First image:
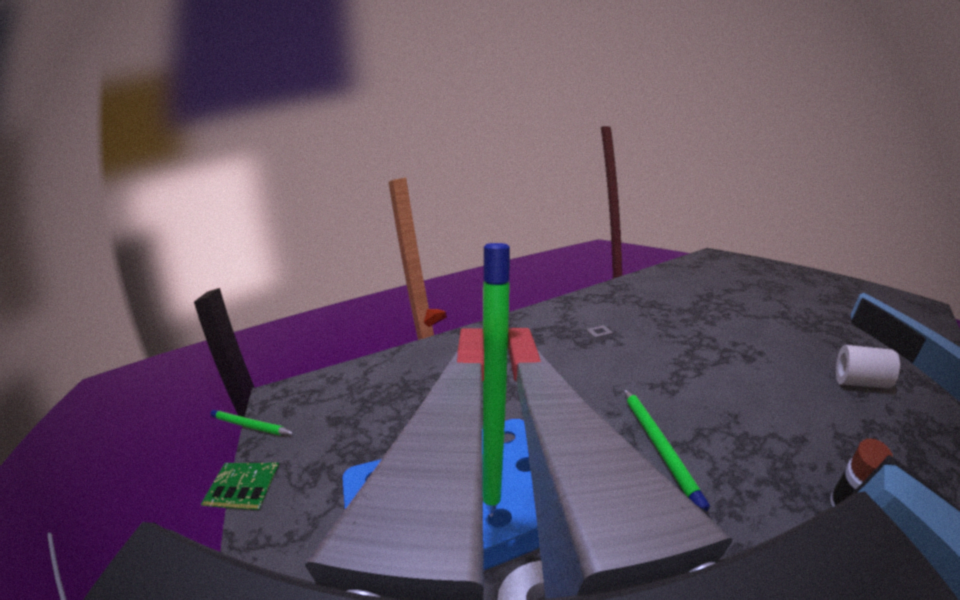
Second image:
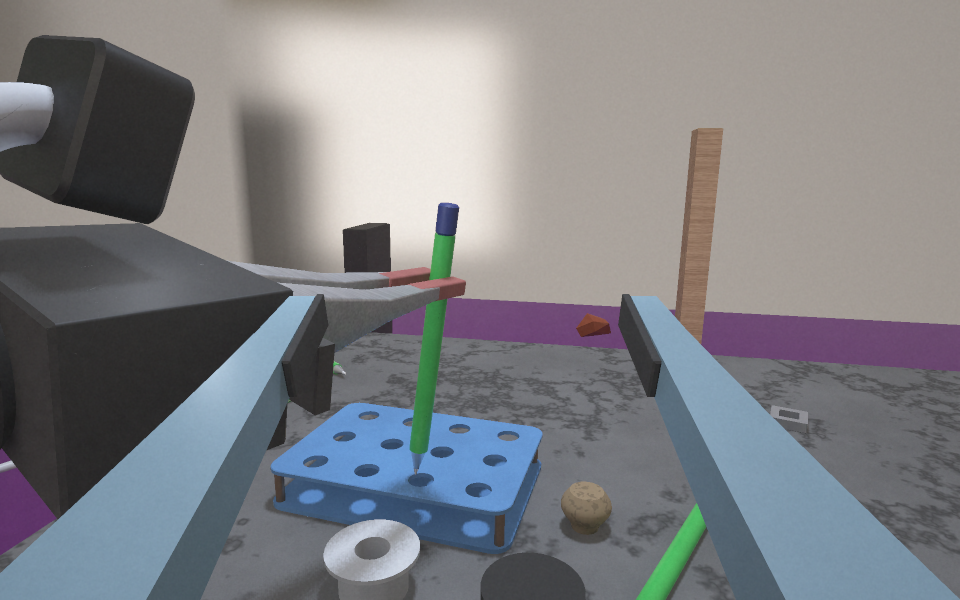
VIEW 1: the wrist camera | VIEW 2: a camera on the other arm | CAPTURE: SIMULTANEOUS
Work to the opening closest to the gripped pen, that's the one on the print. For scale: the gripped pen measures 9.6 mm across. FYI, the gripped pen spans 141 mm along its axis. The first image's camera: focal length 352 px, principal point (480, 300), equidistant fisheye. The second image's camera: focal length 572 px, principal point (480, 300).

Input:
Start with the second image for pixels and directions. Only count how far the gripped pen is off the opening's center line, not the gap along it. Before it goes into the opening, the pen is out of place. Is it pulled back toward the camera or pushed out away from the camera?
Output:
Pushed out

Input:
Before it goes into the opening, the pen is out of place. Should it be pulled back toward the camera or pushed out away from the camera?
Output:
Pulled back

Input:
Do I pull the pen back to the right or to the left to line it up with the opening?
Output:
right

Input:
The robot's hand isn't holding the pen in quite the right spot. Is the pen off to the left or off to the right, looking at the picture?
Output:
It's off to the left.

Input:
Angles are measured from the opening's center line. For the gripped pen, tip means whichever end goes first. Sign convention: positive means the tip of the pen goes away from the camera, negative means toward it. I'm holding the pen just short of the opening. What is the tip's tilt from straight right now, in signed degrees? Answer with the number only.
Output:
4

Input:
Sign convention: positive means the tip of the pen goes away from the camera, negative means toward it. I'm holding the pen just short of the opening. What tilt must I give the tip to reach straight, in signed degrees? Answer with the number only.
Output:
-4

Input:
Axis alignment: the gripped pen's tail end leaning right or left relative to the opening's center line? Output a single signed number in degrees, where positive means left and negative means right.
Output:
-7

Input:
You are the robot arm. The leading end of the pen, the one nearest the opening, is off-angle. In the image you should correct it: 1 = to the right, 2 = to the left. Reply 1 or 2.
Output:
1

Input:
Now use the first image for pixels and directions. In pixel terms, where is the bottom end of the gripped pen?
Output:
(491, 516)

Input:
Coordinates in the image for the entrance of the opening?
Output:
(499, 517)

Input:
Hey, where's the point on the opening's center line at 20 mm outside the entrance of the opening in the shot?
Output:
(495, 495)

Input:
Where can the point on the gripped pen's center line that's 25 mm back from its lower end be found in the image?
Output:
(492, 485)

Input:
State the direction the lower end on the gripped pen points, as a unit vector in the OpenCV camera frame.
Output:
[0.00, 0.96, 0.28]

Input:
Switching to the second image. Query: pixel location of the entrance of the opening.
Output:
(421, 479)

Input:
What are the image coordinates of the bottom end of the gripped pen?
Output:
(415, 473)

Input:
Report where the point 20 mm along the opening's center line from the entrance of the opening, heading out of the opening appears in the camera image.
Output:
(420, 444)

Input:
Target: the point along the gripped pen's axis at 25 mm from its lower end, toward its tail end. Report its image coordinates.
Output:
(420, 431)

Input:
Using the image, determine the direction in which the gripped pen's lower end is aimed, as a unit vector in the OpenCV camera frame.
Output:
[-0.14, 0.95, 0.28]

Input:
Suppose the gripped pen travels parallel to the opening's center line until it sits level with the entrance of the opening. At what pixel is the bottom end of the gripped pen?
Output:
(415, 476)

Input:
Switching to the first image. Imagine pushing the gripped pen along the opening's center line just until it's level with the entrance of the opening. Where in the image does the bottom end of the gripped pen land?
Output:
(491, 517)
